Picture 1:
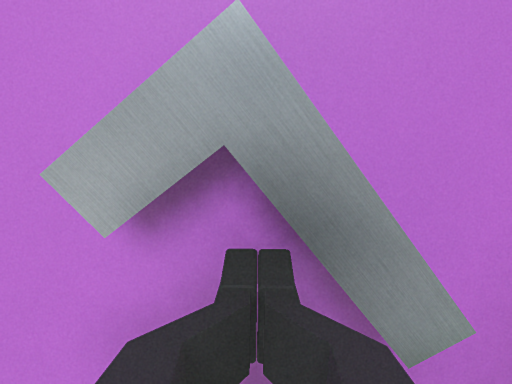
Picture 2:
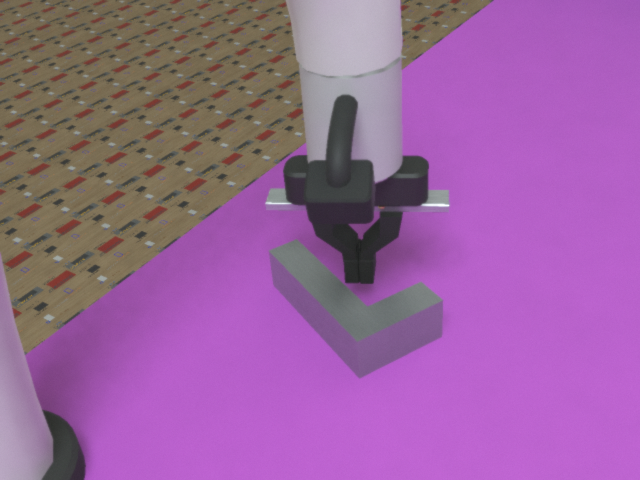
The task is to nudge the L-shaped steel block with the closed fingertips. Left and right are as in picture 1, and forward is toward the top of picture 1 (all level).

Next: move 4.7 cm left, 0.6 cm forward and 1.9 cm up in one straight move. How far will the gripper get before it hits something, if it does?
All the way
